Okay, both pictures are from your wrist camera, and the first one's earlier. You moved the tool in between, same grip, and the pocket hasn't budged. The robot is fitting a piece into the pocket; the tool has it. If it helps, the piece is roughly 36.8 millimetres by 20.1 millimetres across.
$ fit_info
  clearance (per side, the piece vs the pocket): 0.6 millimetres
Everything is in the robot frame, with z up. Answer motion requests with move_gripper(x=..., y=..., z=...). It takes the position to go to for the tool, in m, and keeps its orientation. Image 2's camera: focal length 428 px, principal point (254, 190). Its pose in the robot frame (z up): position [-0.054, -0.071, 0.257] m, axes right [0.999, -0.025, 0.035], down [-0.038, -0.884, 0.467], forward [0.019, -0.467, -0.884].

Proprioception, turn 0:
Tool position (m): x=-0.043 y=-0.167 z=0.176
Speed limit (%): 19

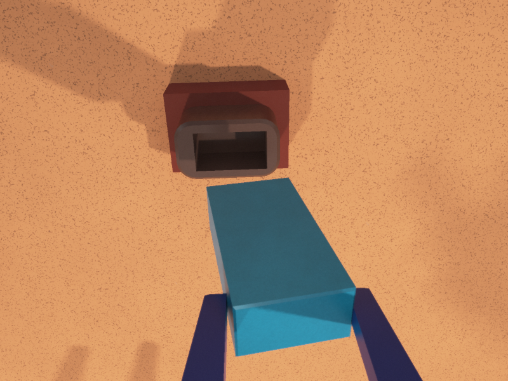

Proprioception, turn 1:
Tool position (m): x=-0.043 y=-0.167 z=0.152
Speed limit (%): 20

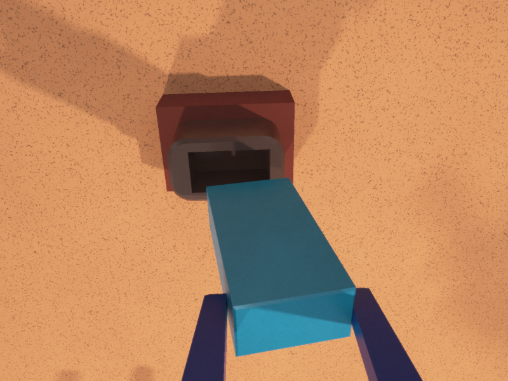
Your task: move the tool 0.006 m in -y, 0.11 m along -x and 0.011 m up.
move_gripper(x=-0.153, y=-0.173, z=0.163)
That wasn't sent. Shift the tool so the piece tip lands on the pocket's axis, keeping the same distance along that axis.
move_gripper(x=-0.051, y=-0.159, z=0.152)
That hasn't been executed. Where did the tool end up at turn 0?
x=-0.043 y=-0.167 z=0.176
